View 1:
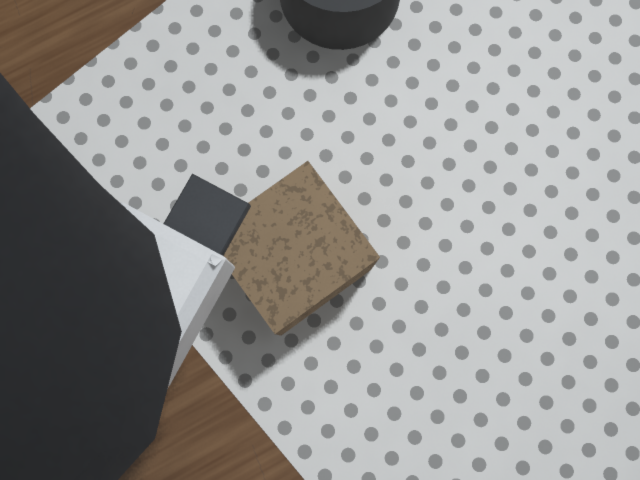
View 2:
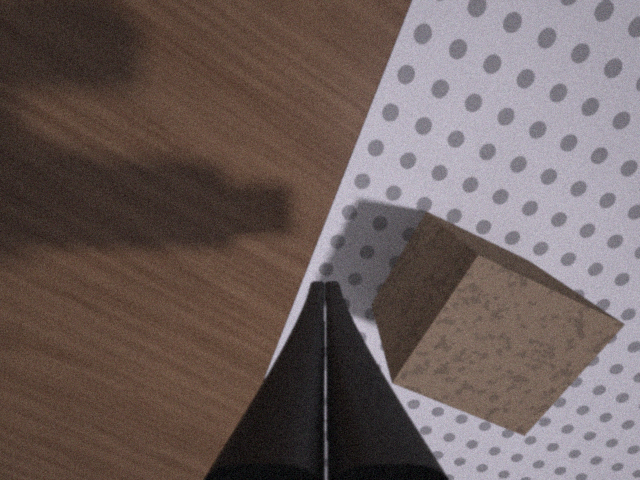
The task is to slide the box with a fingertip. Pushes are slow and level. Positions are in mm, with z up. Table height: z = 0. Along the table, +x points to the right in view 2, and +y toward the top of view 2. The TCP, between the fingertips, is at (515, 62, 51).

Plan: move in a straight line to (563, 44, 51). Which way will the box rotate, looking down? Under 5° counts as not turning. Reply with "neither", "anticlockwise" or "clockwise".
neither

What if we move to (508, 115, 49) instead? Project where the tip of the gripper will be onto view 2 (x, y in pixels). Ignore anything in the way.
(304, 132)

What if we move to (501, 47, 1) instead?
(298, 268)
